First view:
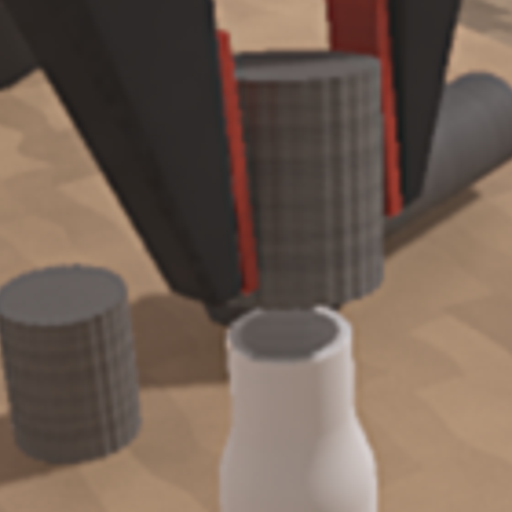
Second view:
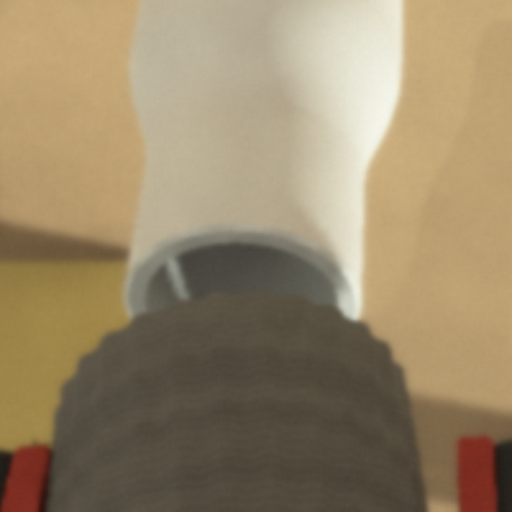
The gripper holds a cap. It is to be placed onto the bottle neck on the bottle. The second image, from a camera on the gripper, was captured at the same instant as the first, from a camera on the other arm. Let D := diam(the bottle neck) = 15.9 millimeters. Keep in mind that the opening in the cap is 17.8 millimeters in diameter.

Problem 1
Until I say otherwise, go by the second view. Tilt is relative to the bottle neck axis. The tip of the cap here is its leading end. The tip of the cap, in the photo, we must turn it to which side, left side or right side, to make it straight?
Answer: right
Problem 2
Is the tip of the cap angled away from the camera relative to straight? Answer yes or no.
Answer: yes
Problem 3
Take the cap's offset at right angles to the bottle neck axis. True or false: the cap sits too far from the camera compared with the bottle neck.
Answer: True
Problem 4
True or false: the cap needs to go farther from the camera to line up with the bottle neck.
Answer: False
